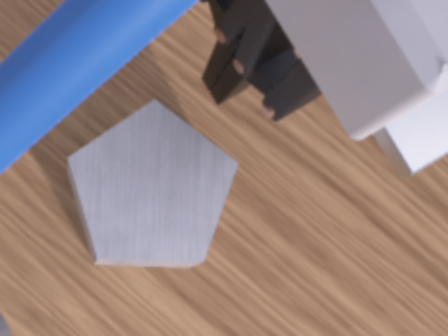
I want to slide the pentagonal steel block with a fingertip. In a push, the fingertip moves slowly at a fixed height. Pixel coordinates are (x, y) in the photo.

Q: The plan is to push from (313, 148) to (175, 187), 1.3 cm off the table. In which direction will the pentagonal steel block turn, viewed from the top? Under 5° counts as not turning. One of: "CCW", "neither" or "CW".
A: neither
